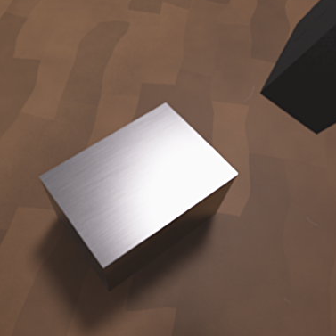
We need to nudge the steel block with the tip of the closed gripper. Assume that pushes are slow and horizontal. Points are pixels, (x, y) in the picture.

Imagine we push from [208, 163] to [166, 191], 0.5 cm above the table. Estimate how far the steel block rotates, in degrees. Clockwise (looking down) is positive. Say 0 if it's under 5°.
0
